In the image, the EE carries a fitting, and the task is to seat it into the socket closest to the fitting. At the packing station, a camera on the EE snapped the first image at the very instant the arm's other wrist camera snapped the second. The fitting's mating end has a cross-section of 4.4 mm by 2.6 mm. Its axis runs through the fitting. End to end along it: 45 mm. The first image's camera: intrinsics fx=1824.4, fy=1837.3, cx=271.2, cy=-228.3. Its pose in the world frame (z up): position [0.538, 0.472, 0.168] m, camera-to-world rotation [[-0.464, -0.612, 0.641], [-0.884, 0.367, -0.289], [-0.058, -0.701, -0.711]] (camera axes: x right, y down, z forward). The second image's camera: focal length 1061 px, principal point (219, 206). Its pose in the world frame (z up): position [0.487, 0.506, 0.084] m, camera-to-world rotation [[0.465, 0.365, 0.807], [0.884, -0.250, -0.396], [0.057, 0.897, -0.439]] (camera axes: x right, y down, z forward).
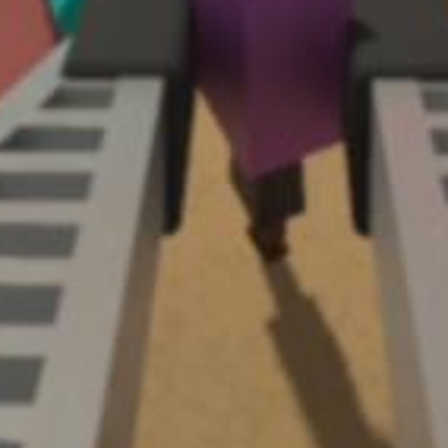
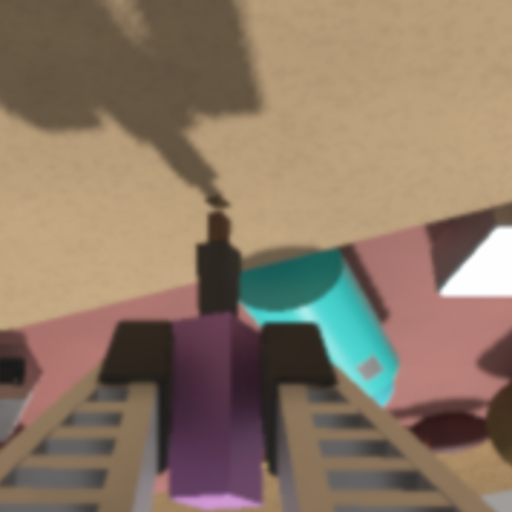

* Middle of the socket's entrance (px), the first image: (268, 239)
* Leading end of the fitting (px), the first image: (266, 227)
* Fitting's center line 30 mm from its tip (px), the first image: (268, 27)
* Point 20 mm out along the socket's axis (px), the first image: (255, 124)
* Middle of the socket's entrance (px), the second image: (218, 202)
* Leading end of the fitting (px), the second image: (219, 216)
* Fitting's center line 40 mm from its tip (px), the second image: (217, 469)
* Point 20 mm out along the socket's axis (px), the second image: (225, 319)
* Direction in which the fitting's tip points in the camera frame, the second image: [0.01, -0.92, 0.39]
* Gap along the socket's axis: 2.3 mm
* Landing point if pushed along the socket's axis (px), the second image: (218, 202)
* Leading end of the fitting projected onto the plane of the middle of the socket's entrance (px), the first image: (268, 239)
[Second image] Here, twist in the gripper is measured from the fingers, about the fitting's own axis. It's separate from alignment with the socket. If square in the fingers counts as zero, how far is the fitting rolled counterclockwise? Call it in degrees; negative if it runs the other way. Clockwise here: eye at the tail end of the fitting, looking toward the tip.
25
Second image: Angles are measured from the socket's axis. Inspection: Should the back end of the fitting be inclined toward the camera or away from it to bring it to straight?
The back end should be inclined 3° toward the camera.
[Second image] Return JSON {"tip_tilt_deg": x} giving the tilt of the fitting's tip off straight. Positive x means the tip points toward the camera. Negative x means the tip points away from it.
{"tip_tilt_deg": 3}
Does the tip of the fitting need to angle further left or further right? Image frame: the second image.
Further left
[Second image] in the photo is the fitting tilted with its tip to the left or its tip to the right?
right
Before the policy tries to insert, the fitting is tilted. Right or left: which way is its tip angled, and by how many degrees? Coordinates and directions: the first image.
Left, 4 degrees
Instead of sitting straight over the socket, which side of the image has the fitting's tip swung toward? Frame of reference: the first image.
Left
